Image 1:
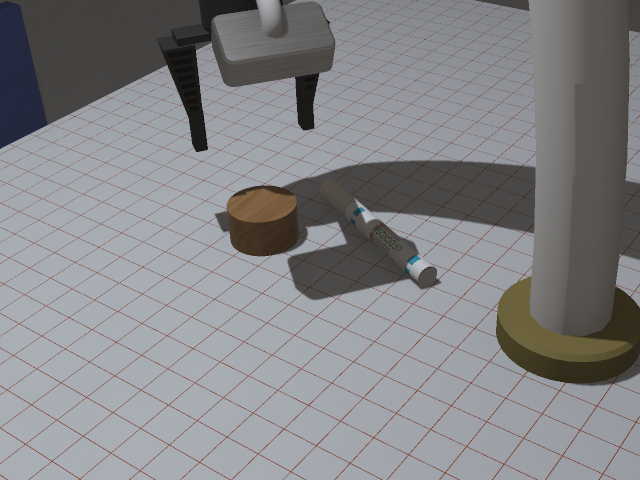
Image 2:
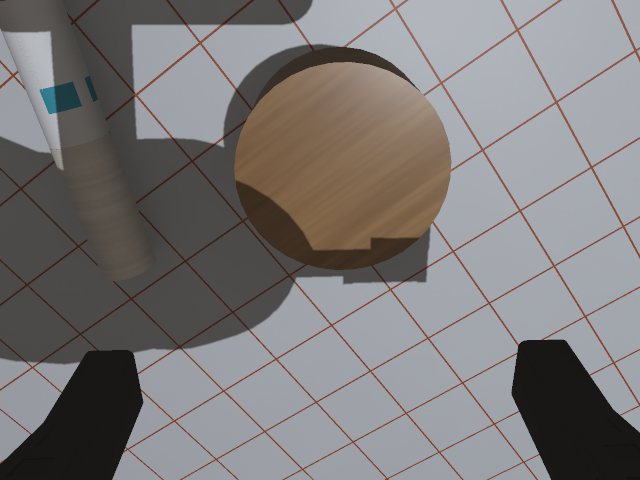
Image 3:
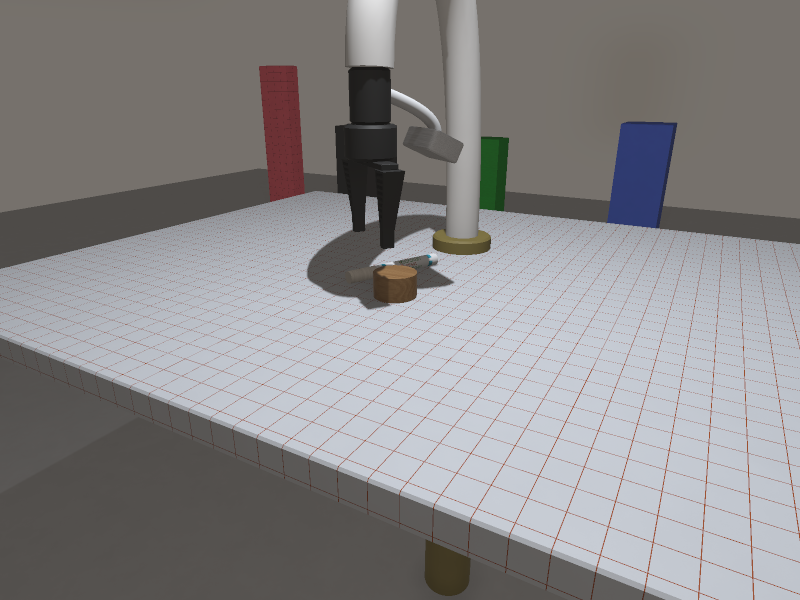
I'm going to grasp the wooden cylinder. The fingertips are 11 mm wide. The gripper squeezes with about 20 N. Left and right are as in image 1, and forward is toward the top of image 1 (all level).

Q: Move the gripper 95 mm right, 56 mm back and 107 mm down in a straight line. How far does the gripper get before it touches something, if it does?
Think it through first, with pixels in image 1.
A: Path of the gripper's tip: (253, 136) to (388, 294)
Height above the table: 71 mm to -36 mm
After 61 mm, a finger hits the wooden cylinder at (251, 215).
Answer: About 61 mm
